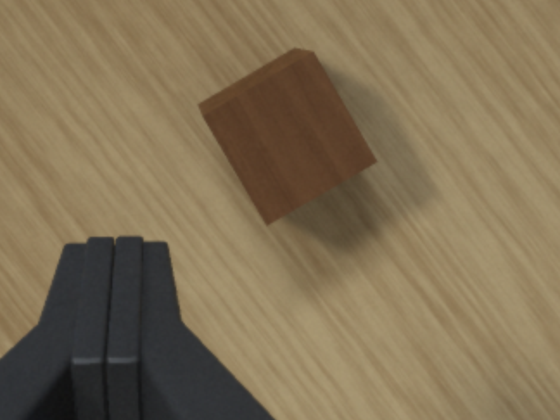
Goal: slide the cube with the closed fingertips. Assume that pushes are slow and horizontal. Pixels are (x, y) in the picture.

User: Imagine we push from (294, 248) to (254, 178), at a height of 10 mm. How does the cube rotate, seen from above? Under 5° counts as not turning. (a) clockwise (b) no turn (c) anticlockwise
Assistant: a
